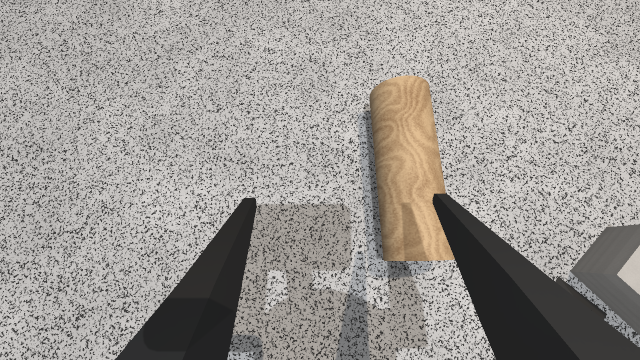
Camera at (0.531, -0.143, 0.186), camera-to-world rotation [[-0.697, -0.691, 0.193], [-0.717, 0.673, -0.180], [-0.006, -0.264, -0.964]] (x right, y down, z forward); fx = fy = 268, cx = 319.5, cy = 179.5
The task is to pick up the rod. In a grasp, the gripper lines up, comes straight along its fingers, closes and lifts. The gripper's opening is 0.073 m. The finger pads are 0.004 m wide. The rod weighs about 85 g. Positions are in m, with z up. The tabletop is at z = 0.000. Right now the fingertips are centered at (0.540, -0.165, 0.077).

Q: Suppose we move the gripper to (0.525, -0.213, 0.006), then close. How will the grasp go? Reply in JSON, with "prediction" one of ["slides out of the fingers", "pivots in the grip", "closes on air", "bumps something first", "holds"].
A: {"prediction": "holds"}
